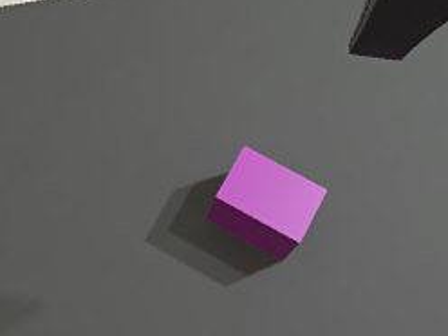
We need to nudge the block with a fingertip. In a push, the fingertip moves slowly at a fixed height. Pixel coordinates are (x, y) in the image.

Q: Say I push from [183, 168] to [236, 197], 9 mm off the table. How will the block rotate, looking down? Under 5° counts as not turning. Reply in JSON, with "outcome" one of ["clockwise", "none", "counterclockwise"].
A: {"outcome": "none"}
